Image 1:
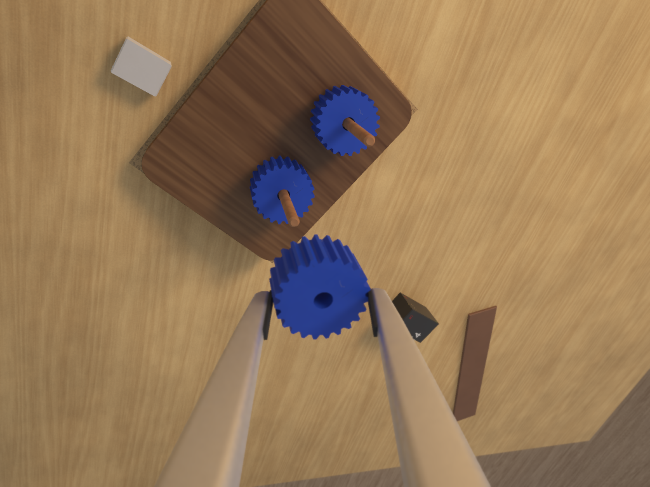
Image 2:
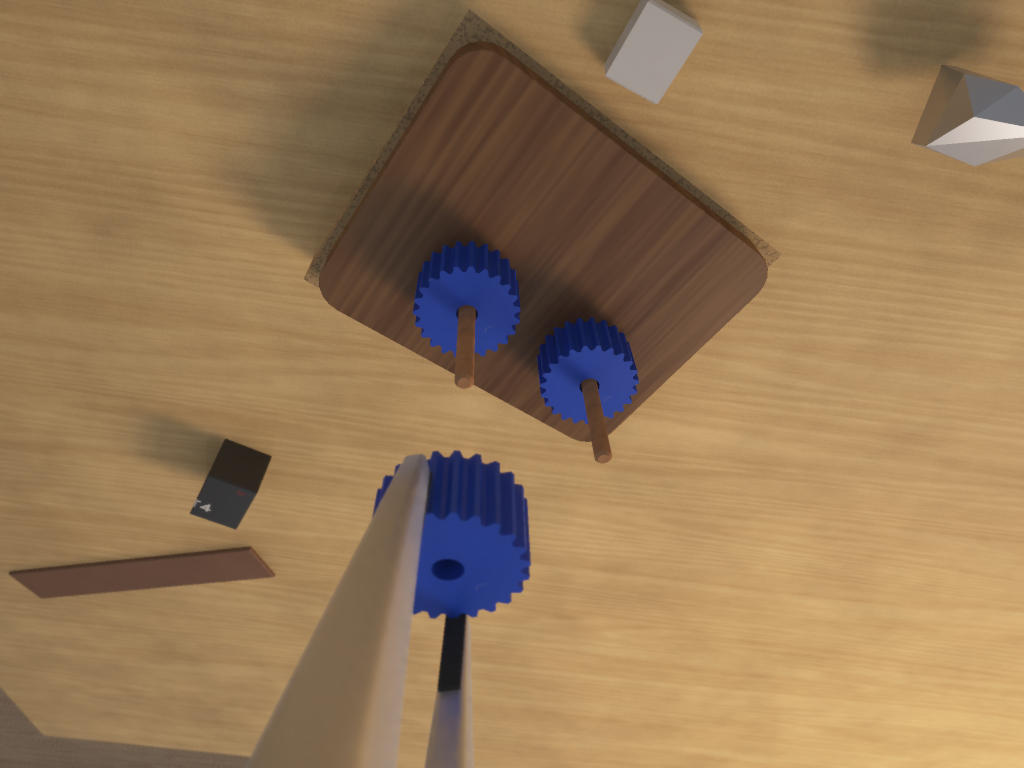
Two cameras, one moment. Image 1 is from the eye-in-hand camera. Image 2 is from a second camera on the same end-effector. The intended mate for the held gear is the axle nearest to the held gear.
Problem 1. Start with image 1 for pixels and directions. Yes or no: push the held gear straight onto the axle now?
No. Shift the held gear 1.7 mm towards the camera. Then push it straight on.
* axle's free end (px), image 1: (294, 222)
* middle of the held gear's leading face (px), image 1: (313, 274)
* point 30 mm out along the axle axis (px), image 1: (306, 253)
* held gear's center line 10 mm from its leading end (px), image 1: (319, 289)
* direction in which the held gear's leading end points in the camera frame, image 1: [-0.21, -0.45, 0.87]
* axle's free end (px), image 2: (464, 383)
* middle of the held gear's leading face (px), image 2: (451, 506)
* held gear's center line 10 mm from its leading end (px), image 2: (449, 542)
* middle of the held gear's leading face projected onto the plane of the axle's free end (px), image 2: (458, 385)
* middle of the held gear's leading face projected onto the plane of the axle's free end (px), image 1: (295, 225)

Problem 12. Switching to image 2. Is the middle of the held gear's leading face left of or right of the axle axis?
left
